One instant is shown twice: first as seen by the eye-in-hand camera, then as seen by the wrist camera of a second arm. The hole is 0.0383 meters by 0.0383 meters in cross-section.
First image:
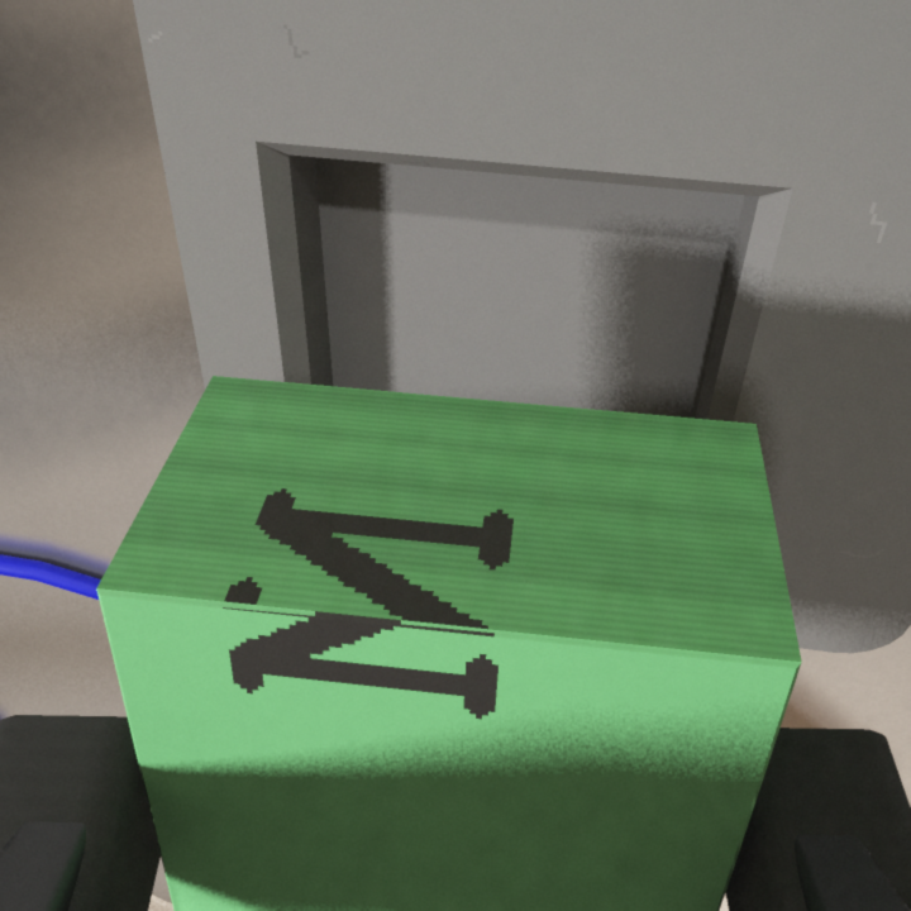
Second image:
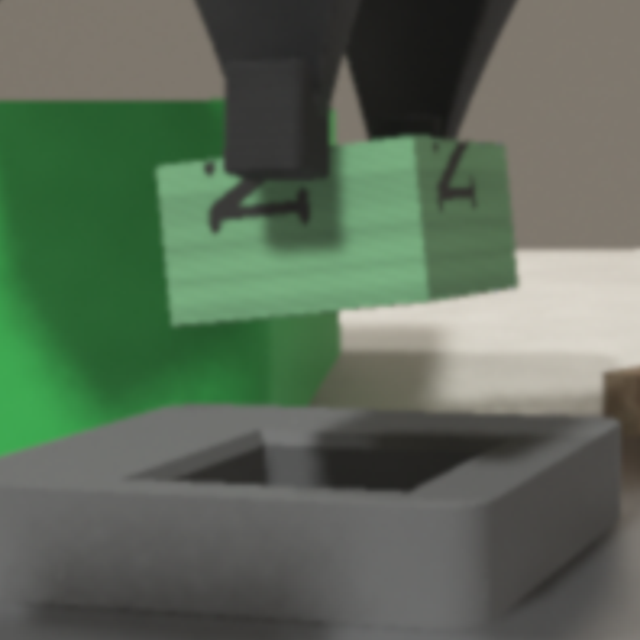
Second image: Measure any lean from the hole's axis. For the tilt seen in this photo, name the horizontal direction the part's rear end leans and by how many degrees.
Left, 5°
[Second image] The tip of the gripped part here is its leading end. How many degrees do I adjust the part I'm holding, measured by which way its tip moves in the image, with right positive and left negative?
-5°
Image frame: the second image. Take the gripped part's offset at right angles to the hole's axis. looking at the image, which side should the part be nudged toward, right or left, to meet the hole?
left
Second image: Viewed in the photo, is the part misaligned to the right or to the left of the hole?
Right
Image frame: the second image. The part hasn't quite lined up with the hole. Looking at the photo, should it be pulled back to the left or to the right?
It should be pulled back to the left.
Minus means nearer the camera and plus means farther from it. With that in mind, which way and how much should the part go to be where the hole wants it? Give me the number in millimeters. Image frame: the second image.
+2 mm
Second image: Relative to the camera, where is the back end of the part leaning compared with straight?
Away from the camera
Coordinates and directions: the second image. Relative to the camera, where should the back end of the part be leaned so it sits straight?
Toward the camera
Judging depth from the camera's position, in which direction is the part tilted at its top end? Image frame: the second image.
Away from the camera's position
